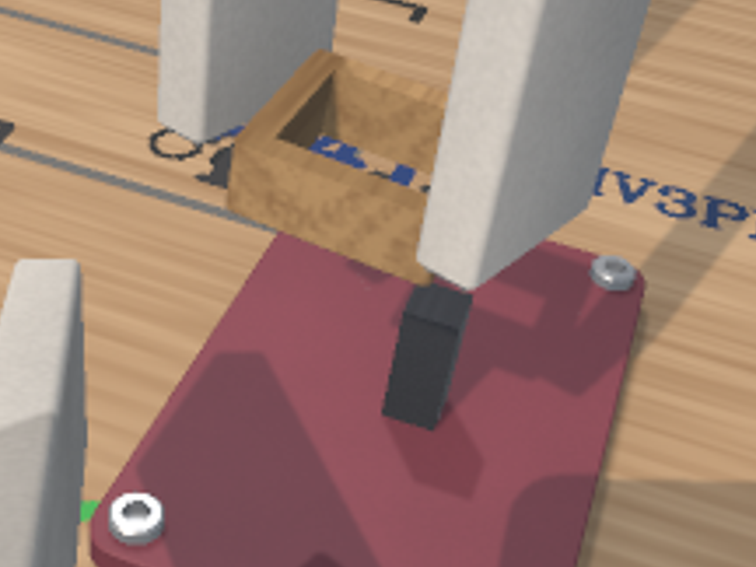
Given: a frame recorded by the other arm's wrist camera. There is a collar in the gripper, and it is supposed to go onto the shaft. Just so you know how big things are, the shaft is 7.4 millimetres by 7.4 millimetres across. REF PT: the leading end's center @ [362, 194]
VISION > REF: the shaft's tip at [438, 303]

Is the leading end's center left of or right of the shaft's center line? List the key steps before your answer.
Leading end at [362, 194], shaft at [438, 303]
Gap along the axis ≈ 25.4 mm
Pushed straight on, it lands at [331, 375]
Its miss has a component of 90.4 px left
Scale that way ≈ 8.27 px/mm
Offset = 90.4 / 8.27 = 10.9 mm
Answer: Left
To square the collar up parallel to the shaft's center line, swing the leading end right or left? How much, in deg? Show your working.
Leading end at [362, 194]
10 mm back along its center line: [382, 110]
If it were straight, that would be at [376, 108]
The difference has a component of 6.1 px right
At about 10.33 px/mm, that's 6.1 / 10.33 = 0.6 mm
Its tail end leans asin(0.6 / 10) = 3° that way, so its leading end points left
Answer: 3° right
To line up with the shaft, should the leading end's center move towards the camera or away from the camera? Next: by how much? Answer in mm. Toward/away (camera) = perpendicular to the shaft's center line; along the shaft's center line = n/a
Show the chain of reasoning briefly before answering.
Leading end at [362, 194], shaft at [438, 303]
Gap along the axis ≈ 25.4 mm
Pushed straight on, it lands at [331, 375]
Its miss has a component of 91.8 px towards the camera
Scale that way ≈ 5.31 px/mm
Offset = 91.8 / 5.31 = 17.3 mm
Answer: 17.3 mm away
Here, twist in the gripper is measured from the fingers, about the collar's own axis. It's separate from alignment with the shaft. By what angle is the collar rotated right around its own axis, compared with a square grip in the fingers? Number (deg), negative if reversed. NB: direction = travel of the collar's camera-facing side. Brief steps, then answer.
Across its leading end, its midline runs from [265, 158] to [461, 232]
Square in the fingers, that would run from [283, 145] to [447, 247]
So it's rolled about 18° right
Answer: 18
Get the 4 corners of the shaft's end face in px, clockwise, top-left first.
[418, 278], [474, 295], [459, 329], [402, 311]
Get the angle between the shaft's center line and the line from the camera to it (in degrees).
52
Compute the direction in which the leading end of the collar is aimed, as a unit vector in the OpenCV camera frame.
[-0.14, 0.71, 0.69]
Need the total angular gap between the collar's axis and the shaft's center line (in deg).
3
